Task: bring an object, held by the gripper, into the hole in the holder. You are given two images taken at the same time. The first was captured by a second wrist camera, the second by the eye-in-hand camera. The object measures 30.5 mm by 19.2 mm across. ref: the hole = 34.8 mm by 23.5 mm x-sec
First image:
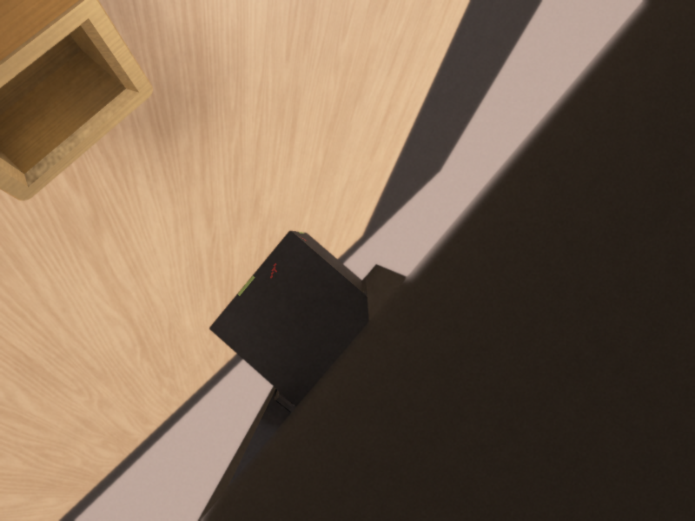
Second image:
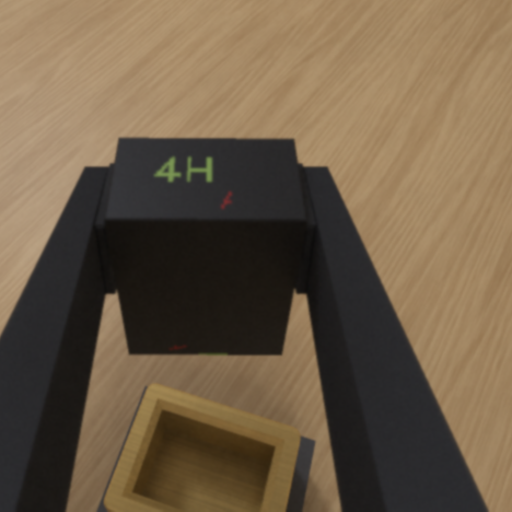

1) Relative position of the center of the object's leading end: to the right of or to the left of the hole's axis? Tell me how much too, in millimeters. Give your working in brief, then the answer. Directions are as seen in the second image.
Leading end at (205, 314), hole at (205, 467)
Gap along the axis ≈ 62.3 mm
Pushed straight in, it lands at (207, 410)
Its miss has a component of 2.8 px to the right
Scale that way ≈ 3.49 px/mm
Offset = 2.8 / 3.49 = 0.8 mm
=> 0.8 mm right

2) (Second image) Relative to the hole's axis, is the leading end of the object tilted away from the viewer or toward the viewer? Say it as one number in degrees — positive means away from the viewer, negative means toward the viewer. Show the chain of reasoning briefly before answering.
Leading end at (205, 314)
30 mm back along its center line: (206, 219)
If it were straight, that would be at (204, 234)
The difference has a component of 15.5 px away from the viewer
At about 4.78 px/mm, that's 15.5 / 4.78 = 3.2 mm
Its rear end leans asin(3.2 / 30) = 6° that way, so its leading end points toward the viewer
=> -6

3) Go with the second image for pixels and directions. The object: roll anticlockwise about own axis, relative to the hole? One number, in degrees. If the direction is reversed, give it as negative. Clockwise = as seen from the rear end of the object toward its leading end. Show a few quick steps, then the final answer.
Across its leading end, its midline runs from (133, 314) to (278, 314)
Matched to the hole, that would run from (138, 295) to (276, 333)
So it's rolled about 18° anticlockwise
=> 18

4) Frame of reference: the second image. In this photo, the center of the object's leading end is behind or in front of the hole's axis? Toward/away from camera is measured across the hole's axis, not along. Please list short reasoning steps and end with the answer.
The second image: leading end at (205, 314), hole at (205, 467)
The first image: leading end at (260, 276), hole at (55, 109)
Let g be the gap along the axis, d the offset away from the second image's camera, and s the offset to the right in the second image
s ≈ 0.8 mm
In the second image it looks 29.0 mm out along the axis: 0.22 g + 0.97 d - 0.01 s = 29.0
In the first image it looks 55.5 mm out along the axis: 0.73 g + 0.66 d + 0.21 s = 55.5
Solving: g = 61.3 mm, d = 16.0 mm
=> Behind
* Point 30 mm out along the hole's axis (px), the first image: (138, 185)
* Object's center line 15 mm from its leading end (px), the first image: (304, 315)
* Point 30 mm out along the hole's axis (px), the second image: (204, 435)
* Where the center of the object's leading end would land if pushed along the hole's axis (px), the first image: (99, 130)

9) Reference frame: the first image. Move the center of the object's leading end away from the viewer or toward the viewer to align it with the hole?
Toward

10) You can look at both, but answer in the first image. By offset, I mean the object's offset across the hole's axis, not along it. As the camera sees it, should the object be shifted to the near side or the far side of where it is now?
the near side

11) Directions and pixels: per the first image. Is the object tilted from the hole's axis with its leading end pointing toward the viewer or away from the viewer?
Toward

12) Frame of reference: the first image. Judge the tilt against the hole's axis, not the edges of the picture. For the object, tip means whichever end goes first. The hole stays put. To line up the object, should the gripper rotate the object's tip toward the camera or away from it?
Rotate the tip 6° away from the camera.
